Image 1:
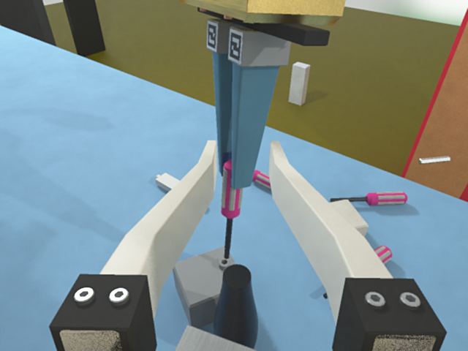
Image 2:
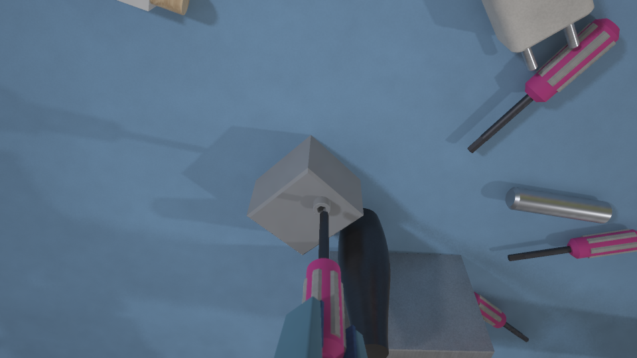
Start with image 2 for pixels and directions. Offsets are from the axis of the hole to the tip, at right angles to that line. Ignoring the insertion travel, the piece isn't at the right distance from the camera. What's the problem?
It's too close to the camera.

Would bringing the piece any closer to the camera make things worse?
Yes

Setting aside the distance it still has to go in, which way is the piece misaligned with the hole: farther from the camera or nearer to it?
Nearer

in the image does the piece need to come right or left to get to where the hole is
left

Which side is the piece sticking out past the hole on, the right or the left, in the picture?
right

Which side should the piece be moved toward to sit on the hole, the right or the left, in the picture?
left

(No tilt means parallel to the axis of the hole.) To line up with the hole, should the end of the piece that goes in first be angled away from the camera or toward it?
toward

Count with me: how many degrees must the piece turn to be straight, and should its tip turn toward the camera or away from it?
10 degrees, toward the camera.
